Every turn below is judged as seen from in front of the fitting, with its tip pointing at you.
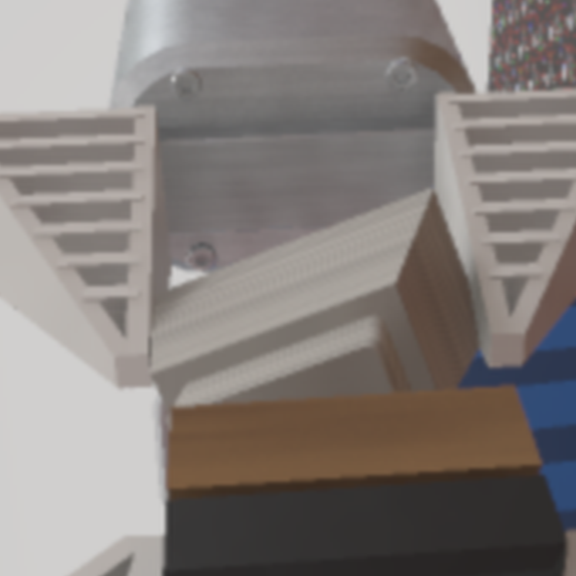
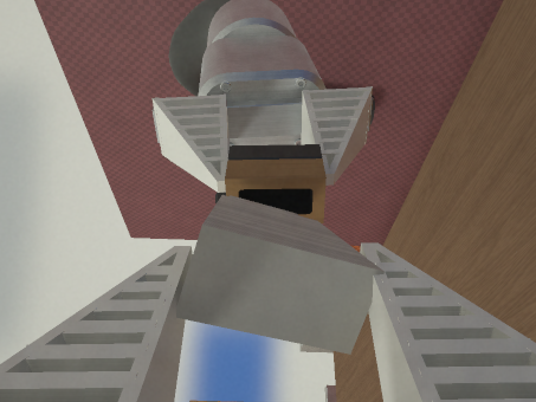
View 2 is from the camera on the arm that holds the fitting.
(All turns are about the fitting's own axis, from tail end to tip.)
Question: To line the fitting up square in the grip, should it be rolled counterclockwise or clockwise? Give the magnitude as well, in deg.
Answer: 19° clockwise
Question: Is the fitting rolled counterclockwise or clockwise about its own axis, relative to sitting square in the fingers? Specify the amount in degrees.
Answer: 19° counterclockwise
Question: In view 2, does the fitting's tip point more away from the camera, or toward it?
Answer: away
